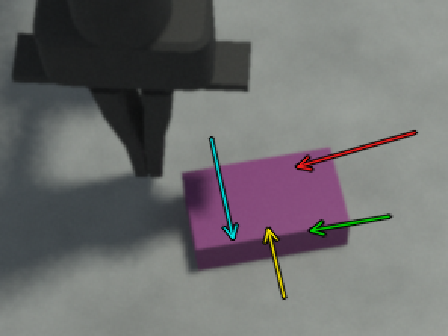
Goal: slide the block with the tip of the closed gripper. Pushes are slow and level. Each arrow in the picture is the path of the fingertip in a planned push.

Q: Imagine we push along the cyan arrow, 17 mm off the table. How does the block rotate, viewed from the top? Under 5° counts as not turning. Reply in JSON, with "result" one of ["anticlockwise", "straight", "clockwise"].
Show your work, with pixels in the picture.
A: The push goes from (211, 138) to (232, 238).
In the picture, it goes mostly down.
The center of mass is at (264, 208). Projected to the push's height, it's at (264, 203).
The push's line passes left of the center of mass.
Pushing down, left of the center of mass, turns it counterclockwise.
Answer: {"result": "anticlockwise"}
